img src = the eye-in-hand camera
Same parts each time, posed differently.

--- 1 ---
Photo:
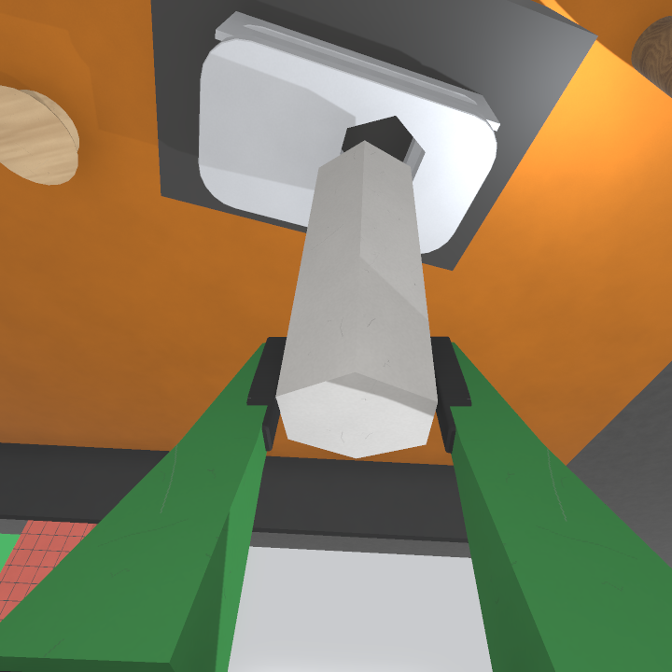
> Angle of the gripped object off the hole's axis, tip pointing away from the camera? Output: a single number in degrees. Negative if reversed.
-2

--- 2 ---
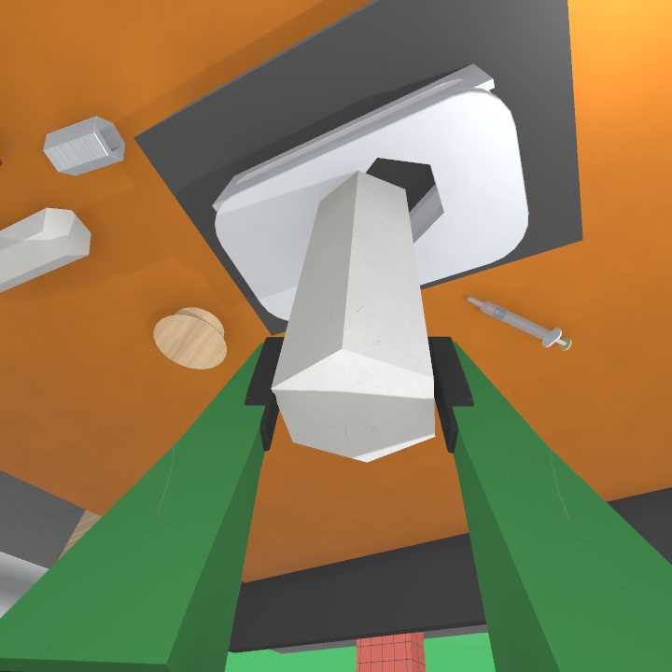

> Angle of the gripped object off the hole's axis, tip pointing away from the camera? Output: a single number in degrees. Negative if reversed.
0

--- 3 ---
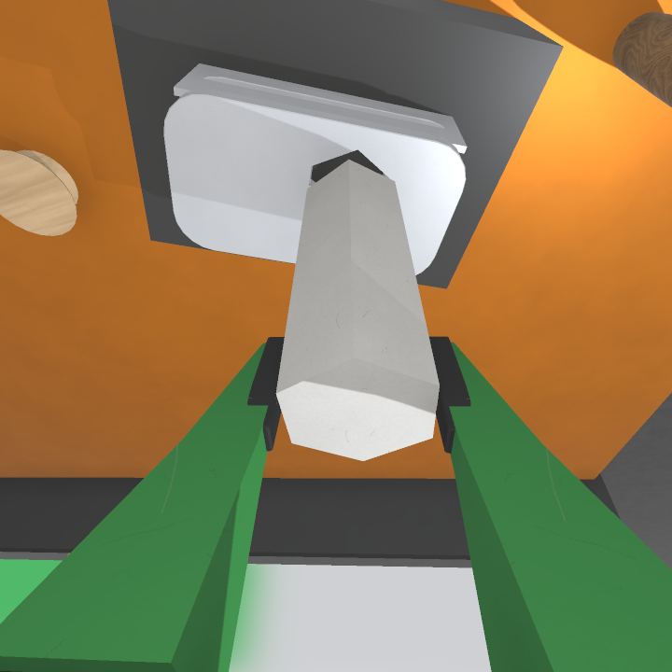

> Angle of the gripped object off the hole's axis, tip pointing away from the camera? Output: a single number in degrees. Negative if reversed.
+2

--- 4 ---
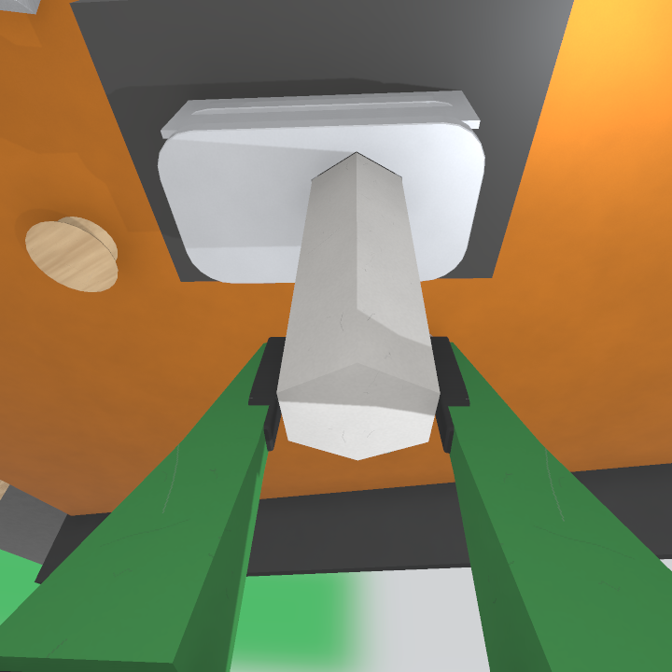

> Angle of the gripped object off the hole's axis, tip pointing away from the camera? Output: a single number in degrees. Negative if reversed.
0

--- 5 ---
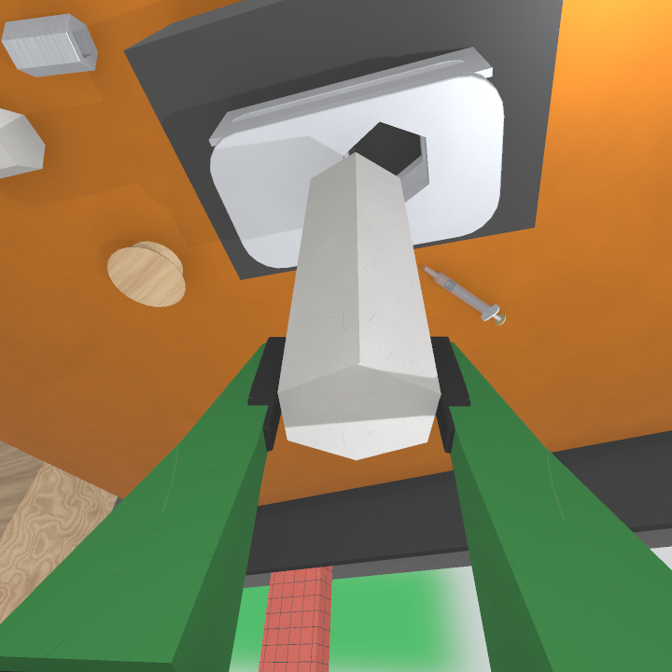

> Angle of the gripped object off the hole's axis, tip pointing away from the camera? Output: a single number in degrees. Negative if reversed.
0

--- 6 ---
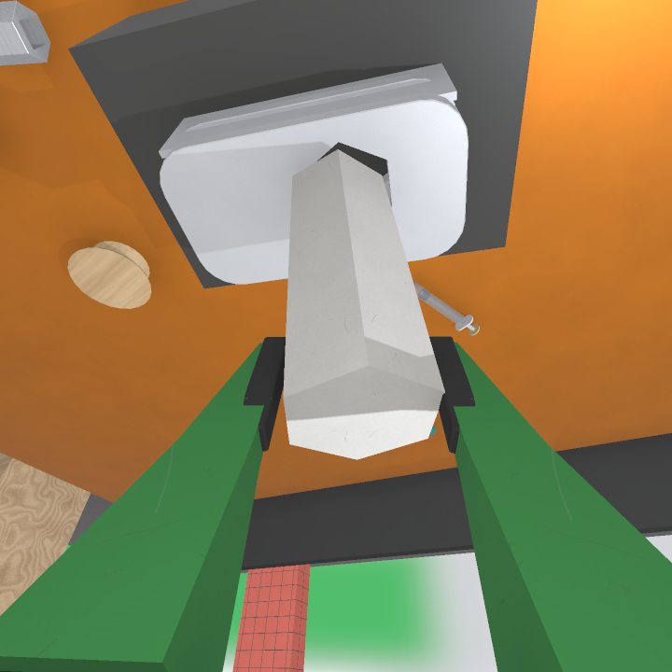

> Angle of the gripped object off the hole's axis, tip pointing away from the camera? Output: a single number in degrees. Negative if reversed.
+1

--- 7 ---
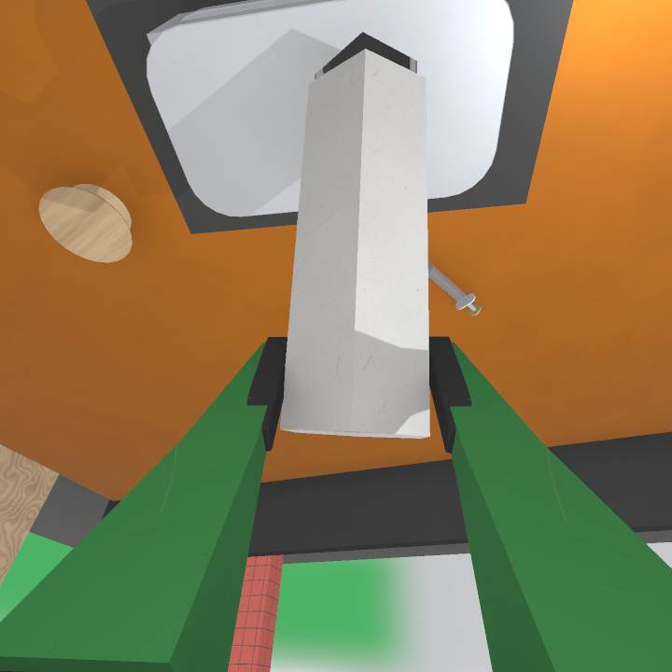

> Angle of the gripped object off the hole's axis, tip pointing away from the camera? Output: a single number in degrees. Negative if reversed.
-27
